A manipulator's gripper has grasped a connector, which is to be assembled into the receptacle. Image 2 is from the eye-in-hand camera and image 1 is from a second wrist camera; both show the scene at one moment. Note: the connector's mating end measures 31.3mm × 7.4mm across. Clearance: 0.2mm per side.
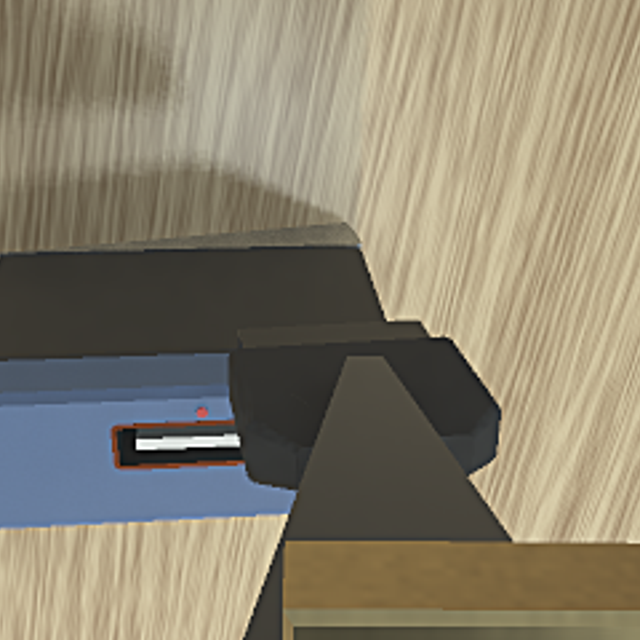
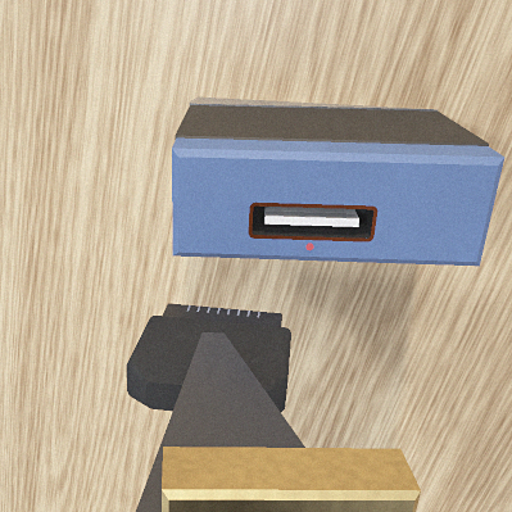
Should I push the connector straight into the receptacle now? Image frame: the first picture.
No. Swing the connector's back end 5° to the left, pivoting on its leading end. Move the connector 23.9 mm to the left and 23.3 mm further from the camera. Then slide it straight in.
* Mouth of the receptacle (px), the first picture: (204, 443)
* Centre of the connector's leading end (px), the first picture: (329, 343)
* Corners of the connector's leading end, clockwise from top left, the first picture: (237, 328), (420, 318), (417, 358), (238, 369)
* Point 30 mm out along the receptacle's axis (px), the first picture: (202, 535)
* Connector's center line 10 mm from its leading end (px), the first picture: (341, 368)
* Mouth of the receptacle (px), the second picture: (312, 222)
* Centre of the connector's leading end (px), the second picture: (224, 320)
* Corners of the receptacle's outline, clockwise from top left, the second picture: (253, 206), (374, 209), (370, 238), (251, 234)
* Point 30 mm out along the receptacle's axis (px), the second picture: (323, 262)
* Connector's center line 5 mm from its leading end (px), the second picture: (221, 328)
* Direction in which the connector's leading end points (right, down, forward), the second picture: [0.14, -0.50, 0.85]
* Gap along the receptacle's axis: 10.9 mm
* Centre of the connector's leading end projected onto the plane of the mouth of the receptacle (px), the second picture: (225, 303)
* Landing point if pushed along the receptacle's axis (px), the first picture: (324, 318)
